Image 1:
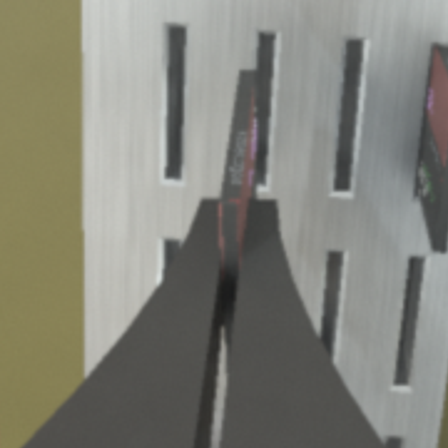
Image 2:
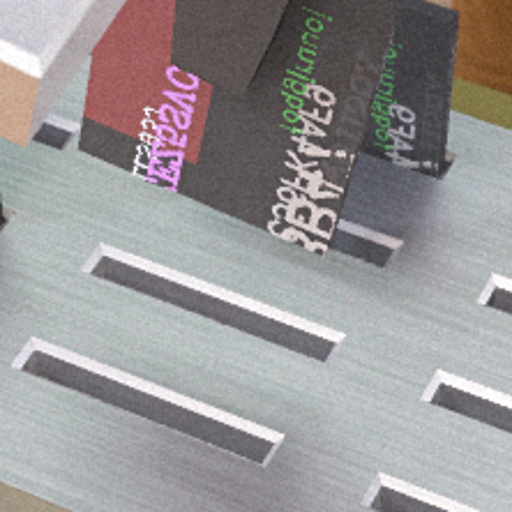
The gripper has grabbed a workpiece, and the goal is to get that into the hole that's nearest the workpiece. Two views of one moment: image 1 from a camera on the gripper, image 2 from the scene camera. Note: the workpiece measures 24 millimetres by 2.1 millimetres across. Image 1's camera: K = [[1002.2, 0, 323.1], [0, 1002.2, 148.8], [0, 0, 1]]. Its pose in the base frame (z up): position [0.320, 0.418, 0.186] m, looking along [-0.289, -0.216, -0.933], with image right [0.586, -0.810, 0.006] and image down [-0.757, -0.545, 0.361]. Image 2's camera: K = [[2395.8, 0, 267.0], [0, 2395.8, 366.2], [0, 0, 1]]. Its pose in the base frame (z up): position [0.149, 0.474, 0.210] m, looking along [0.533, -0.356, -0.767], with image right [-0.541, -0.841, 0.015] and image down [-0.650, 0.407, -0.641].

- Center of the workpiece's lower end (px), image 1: (249, 147)
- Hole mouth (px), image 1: (261, 113)
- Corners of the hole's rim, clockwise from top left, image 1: (257, 33), (275, 35), (265, 188), (248, 186)
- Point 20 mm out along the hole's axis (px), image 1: (254, 162)
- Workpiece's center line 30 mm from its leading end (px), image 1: (233, 283)
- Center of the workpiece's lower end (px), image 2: (204, 196)
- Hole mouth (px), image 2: (211, 302)
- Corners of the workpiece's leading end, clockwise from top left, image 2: (87, 135), (332, 242), (324, 258), (77, 151)
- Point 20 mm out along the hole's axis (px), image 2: (211, 150)
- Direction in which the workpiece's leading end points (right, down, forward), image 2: [-0.16, 0.59, 0.79]
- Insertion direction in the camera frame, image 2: [-0.01, 0.64, 0.77]
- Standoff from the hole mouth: 15 mm
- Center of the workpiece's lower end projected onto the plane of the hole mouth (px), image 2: (205, 309)
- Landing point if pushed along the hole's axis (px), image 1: (255, 111)
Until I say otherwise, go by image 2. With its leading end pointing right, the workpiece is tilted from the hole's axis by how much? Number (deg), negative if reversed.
-8
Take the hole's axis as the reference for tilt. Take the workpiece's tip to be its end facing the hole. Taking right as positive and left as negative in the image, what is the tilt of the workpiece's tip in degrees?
-8°
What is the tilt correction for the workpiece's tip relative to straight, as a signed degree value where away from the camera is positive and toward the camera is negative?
-4°
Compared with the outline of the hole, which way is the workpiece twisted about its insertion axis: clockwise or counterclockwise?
It's twisted counterclockwise.
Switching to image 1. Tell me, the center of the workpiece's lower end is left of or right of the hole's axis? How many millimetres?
Left, 1 mm
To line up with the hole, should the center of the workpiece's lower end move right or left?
Right
